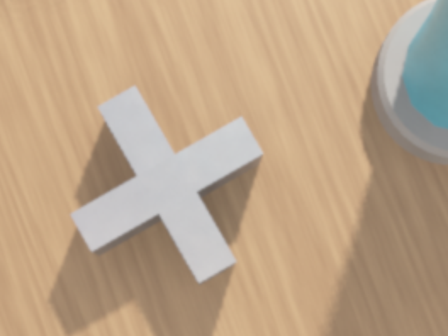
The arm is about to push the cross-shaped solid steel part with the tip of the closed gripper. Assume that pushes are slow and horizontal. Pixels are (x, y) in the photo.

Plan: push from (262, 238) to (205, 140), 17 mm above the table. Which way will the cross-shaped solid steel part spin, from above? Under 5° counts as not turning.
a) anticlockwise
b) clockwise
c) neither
a

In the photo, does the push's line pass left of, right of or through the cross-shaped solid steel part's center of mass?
Right of it
